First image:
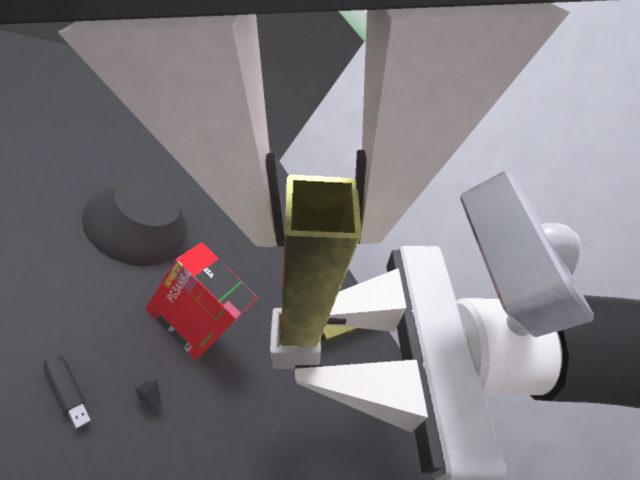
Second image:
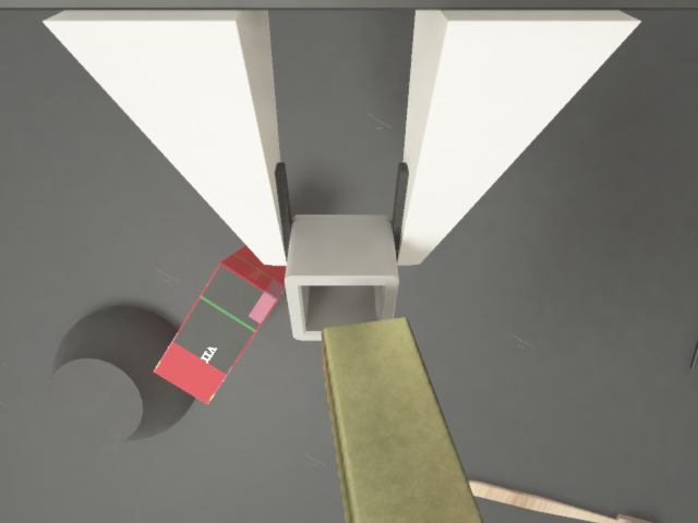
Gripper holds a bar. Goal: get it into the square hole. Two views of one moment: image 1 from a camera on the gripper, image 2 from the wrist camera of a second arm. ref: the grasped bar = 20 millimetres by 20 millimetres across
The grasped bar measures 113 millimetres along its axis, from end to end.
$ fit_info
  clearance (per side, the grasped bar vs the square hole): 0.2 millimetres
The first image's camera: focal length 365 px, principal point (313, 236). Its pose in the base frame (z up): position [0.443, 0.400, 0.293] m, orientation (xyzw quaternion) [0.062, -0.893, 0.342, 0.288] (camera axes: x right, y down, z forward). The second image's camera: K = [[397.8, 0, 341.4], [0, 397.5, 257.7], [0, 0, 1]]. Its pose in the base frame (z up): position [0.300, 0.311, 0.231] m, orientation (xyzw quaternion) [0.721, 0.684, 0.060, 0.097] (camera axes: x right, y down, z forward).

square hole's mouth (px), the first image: (295, 329)
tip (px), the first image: (299, 327)
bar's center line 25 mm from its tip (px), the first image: (302, 312)
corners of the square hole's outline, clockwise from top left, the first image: (278, 313), (313, 313), (313, 346), (277, 346)
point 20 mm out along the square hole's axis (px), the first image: (295, 312)
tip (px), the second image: (364, 349)
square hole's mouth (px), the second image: (341, 312)
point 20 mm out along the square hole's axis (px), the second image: (341, 382)
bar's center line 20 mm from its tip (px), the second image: (384, 430)
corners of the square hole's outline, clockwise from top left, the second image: (300, 287), (383, 287), (377, 333), (306, 333)
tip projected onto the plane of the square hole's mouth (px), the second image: (362, 306)
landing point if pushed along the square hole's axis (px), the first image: (299, 338)
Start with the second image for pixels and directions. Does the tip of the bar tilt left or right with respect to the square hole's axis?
left
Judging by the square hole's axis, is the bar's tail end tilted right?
yes
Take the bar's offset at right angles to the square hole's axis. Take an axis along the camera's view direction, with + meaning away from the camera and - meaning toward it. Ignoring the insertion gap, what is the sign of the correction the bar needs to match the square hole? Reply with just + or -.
+
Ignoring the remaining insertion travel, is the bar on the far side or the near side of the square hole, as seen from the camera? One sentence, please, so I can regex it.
It is on the near side.
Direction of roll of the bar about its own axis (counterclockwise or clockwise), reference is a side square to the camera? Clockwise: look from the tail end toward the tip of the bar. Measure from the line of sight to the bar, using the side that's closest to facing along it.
clockwise
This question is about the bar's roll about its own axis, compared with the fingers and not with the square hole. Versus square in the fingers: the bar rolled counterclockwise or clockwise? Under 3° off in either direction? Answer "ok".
ok
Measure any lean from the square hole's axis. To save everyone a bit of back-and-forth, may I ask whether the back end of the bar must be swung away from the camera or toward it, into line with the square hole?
Away
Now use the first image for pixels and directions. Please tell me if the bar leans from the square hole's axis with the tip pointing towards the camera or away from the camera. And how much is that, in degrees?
10° away
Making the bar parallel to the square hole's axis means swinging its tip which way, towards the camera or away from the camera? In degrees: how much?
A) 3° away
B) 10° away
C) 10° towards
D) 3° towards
C
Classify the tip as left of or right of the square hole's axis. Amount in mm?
2.0 mm right
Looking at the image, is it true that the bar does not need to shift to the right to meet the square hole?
Yes
